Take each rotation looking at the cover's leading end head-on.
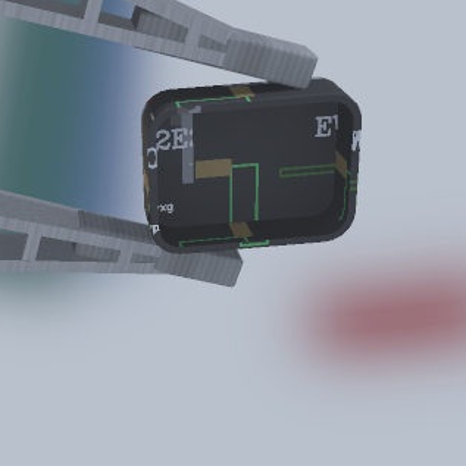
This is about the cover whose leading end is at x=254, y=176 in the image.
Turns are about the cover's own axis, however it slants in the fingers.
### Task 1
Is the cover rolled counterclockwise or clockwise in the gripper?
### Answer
Counterclockwise
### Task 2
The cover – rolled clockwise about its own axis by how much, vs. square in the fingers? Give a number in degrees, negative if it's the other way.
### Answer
-19
